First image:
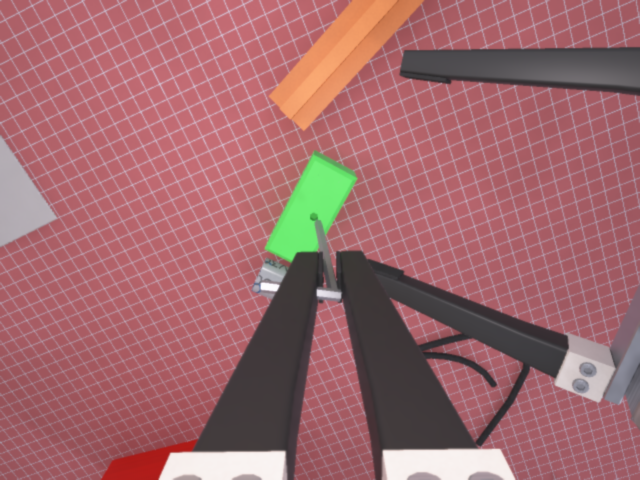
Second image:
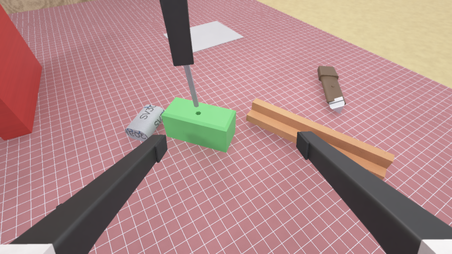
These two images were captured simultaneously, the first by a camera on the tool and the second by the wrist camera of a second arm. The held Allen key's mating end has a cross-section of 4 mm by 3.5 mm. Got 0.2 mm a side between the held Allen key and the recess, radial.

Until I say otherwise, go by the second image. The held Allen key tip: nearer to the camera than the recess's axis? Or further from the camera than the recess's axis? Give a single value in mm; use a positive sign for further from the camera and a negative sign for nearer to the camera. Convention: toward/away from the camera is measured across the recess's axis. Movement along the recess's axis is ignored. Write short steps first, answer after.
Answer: The second image: leading end at (196, 105), recess at (198, 113)
The first image: leading end at (318, 223), recess at (313, 217)
Let g be the gap along the axis, d the offset away from the second image's camera, and s the offset to the right in the second image
s ≈ -0.5 mm
In the second image it looks 5.6 mm out along the axis: 0.74 g + 0.67 d = 5.6
In the first image it looks 2.4 mm across the axis (right is positive): -0.99 d - 0.1 s = 2.4
Solving: g = 9.7 mm, d = -2.4 mm
Final answer: -2.4
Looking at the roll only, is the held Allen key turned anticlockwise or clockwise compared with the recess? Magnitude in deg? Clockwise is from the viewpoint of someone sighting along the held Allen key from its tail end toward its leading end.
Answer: Hard to tell from this view: somewhere between 4° clockwise and 27° anticlockwise. A closer look or another angle would help.
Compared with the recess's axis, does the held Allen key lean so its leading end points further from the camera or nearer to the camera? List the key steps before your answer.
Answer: Leading end at (196, 105)
30 mm back along its center line: (188, 73)
If it were straight, that would be at (192, 70)
The difference has a component of 2.2 px nearer to the camera
At about 0.83 px/mm, that's 2.2 / 0.83 = 2.7 mm
Its tail end leans asin(2.7 / 30) = 5° that way, so its leading end points further from the camera
Final answer: Further
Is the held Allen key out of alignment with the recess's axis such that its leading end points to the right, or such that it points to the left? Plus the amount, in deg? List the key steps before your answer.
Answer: Leading end at (196, 105)
30 mm back along its center line: (188, 73)
If it were straight, that would be at (192, 70)
The difference has a component of 4.2 px to the left
At about 1.55 px/mm, that's 4.2 / 1.55 = 2.7 mm
Its tail end leans asin(2.7 / 30) = 5° that way, so its leading end points to the right
Final answer: 5° right
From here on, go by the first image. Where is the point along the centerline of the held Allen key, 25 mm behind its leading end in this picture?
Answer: (322, 243)
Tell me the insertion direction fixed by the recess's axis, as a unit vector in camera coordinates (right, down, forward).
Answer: [0.01, -0.30, 0.95]
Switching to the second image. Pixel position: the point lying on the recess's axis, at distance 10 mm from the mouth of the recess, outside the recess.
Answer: (197, 103)
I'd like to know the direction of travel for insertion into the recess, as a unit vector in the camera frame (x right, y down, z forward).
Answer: [0.00, 0.70, 0.72]
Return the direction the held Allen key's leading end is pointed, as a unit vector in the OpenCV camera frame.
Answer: [0.07, 0.62, 0.78]
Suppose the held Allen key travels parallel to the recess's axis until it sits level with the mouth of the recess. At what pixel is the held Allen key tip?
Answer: (197, 115)
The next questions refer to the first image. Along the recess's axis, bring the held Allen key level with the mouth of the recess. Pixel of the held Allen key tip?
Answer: (318, 218)
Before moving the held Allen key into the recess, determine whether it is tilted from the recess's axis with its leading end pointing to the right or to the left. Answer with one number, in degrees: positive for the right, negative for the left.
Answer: -5
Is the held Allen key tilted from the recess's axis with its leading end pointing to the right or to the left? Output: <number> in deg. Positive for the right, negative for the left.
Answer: -5
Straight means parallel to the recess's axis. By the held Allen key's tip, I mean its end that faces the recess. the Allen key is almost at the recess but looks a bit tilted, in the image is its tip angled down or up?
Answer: its tip is angled up.
